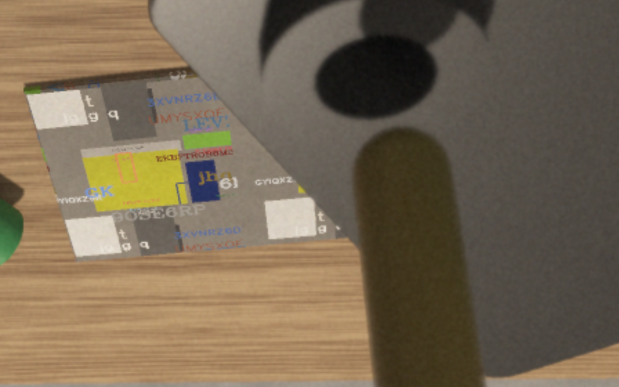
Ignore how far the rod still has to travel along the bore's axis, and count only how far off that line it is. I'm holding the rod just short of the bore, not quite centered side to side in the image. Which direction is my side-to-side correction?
Leftward.
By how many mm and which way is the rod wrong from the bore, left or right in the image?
1 mm right
